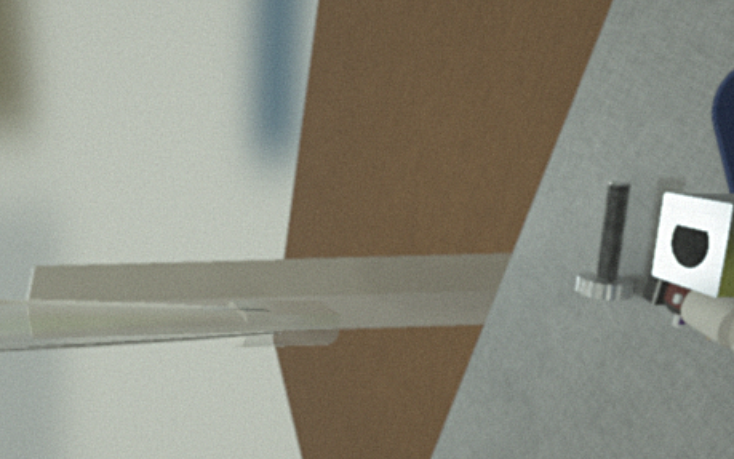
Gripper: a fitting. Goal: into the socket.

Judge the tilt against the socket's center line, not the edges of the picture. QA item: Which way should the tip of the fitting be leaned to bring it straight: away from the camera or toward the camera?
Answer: The tip should be leaned 21° toward the camera.
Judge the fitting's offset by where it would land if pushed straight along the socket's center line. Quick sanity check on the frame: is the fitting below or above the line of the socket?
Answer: Below
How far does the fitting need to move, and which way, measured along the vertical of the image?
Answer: 6.3 mm toward the top
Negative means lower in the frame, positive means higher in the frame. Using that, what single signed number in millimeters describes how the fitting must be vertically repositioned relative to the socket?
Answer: +6.3 mm
